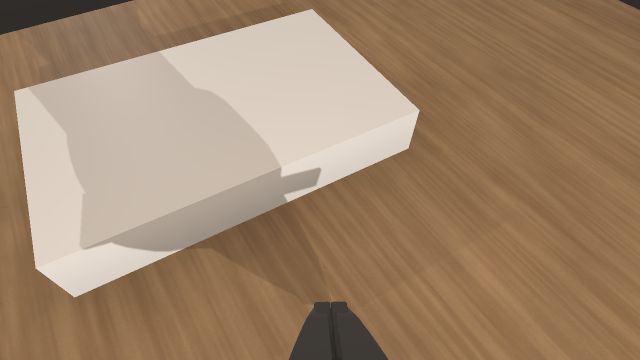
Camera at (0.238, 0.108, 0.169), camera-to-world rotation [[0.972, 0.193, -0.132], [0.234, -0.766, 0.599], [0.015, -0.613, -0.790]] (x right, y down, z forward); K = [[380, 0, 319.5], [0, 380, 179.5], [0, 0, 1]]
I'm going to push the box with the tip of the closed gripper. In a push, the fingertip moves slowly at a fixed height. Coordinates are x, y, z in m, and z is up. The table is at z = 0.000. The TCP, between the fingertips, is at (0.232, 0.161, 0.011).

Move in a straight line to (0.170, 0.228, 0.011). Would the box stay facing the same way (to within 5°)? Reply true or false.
true

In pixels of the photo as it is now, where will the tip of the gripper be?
(245, 166)

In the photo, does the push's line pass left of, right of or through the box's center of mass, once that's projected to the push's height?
Through it

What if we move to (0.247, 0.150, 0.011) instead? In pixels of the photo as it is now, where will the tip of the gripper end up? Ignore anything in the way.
(360, 351)

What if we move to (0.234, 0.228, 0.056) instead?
(371, 126)

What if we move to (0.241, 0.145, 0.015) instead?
(345, 358)

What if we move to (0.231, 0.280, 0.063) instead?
(383, 43)

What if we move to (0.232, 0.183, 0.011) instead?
(341, 266)
